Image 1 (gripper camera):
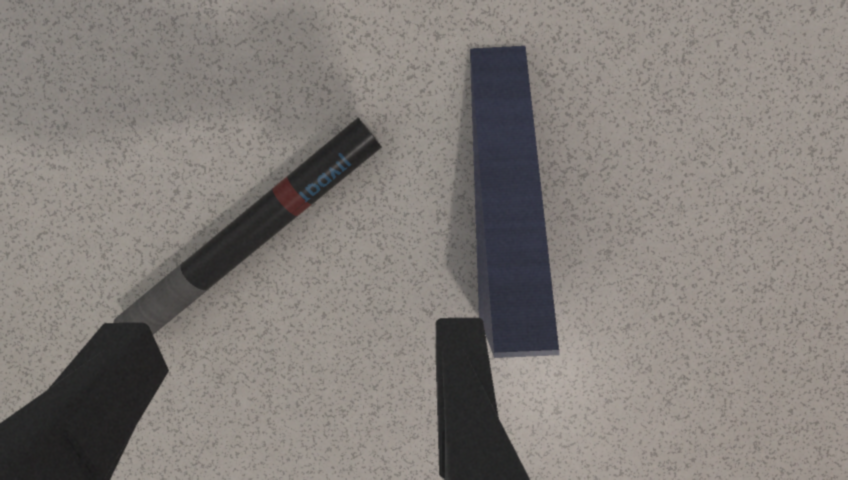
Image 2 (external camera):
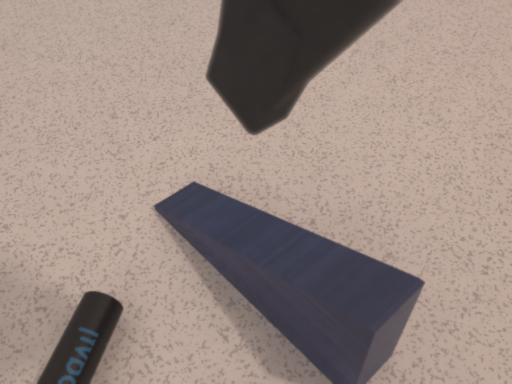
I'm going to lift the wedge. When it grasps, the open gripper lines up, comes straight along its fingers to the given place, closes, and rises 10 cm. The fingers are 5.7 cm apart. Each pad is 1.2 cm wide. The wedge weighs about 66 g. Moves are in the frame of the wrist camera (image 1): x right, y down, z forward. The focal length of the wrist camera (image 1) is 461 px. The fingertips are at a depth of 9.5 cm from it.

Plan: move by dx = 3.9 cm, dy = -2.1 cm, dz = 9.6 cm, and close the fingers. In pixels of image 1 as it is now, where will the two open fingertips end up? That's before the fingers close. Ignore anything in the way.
(385, 242) and (523, 240)

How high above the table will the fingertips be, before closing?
1.9 cm

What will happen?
A finger hits the wedge on the way in.
